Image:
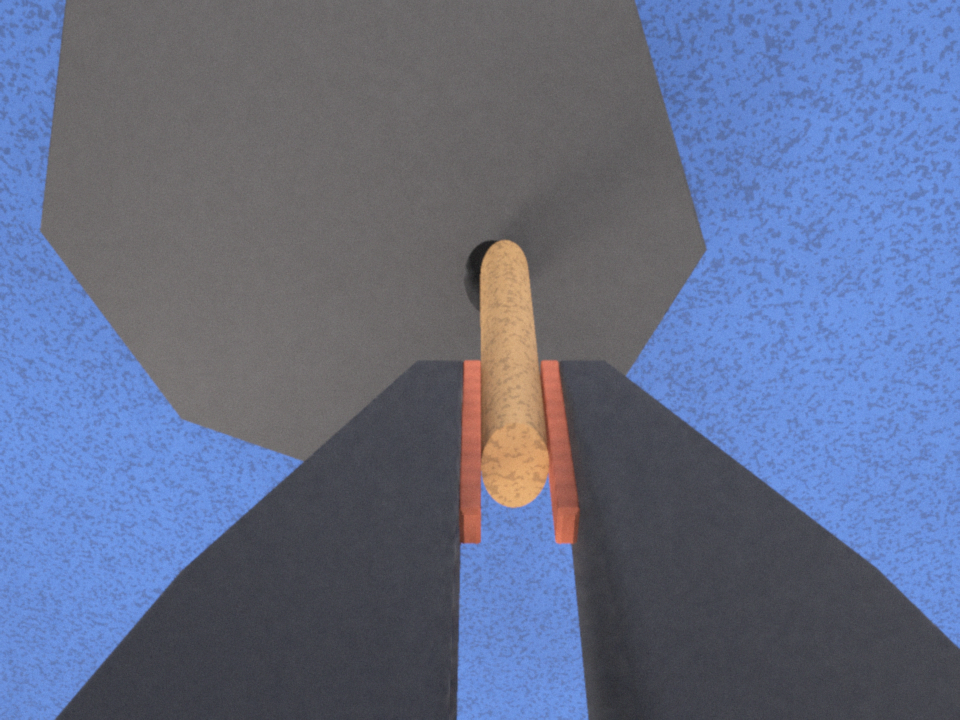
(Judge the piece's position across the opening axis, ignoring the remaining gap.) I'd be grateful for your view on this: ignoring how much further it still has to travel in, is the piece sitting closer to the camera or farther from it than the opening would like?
closer
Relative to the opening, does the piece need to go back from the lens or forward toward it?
Back from the lens, 2.7 mm.
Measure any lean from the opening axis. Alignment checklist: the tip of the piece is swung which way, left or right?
left
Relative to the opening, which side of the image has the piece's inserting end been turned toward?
Left
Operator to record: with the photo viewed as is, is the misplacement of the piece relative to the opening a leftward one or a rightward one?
Rightward
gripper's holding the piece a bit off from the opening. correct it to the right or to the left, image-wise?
to the left
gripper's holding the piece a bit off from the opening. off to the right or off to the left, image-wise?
to the right
